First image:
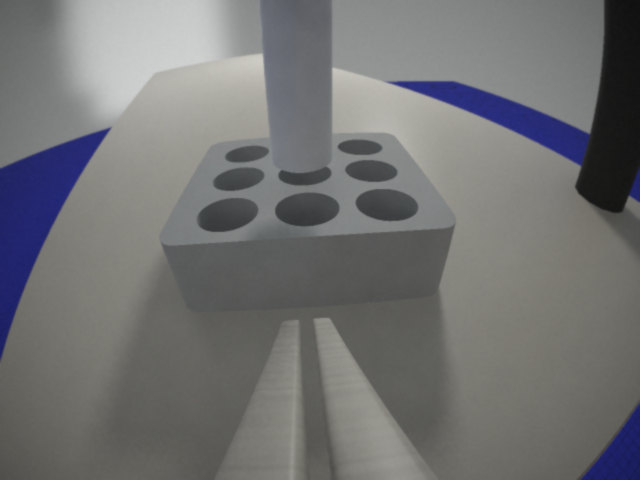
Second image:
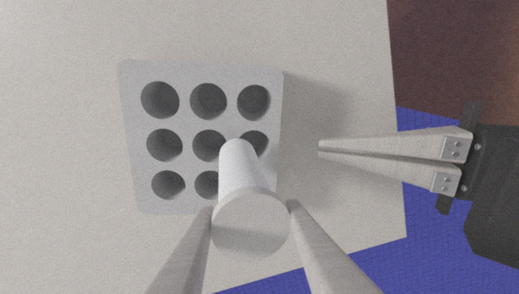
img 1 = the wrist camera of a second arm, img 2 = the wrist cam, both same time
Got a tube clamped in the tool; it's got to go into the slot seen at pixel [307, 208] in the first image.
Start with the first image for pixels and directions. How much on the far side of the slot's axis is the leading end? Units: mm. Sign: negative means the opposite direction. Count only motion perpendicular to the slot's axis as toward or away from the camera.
13.9

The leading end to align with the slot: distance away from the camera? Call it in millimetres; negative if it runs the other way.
-13.9

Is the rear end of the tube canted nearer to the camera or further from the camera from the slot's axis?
nearer

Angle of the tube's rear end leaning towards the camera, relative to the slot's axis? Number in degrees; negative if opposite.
4.7

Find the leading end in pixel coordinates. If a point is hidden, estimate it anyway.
(302, 159)

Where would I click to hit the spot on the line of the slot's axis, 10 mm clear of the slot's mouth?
(306, 188)

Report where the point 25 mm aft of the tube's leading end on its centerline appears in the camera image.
(299, 109)

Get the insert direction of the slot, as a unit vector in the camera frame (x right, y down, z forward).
[0.03, 0.80, 0.60]

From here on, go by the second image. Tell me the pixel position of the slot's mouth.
(253, 146)

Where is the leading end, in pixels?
(237, 155)

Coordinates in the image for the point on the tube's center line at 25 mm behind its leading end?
(239, 167)

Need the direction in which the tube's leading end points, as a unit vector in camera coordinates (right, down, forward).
[-0.16, -0.31, 0.94]

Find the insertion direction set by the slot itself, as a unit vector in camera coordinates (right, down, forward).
[-0.08, -0.32, 0.94]

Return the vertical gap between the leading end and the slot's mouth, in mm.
18.5

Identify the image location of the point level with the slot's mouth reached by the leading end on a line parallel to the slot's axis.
(237, 147)

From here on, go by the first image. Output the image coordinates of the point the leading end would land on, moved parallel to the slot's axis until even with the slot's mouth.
(304, 193)

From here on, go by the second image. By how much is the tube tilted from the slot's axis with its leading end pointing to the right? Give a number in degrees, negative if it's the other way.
-4.7

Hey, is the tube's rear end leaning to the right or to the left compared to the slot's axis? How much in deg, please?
4.7 deg right
